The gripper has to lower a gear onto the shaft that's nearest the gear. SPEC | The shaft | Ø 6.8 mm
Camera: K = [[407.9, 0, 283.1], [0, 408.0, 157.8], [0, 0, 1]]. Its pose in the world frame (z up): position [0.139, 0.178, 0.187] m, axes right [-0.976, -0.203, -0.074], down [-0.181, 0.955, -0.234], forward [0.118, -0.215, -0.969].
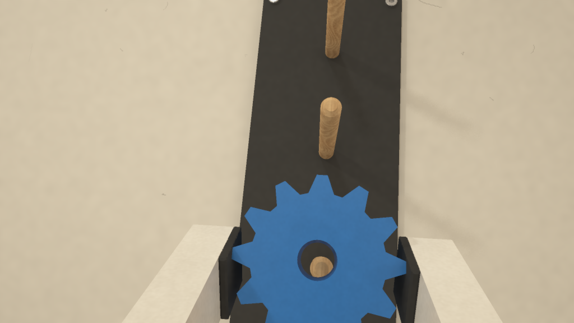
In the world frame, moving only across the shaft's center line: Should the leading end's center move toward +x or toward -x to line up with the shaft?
-x
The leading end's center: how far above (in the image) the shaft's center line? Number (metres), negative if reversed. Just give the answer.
0.003
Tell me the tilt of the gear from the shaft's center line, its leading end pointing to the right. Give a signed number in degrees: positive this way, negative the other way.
1
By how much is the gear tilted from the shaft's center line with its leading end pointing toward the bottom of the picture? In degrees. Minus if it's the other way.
0
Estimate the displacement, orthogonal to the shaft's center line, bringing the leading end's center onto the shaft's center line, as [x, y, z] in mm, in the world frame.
[-1.7, 2.3, 0.0]
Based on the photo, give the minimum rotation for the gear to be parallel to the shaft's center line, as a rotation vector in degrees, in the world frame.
[0, -1, 0]
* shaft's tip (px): (321, 268)
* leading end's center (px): (317, 259)
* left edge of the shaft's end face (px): (315, 268)
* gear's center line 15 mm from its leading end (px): (317, 260)
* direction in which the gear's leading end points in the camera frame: [0.09, 0.23, 0.97]
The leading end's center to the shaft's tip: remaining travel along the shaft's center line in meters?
Hard to tell when looking along the axis: roughly 0.010 to 0.023 m. A look from the side would settle it.
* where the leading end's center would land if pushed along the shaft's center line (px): (317, 259)
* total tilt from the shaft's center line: 1°
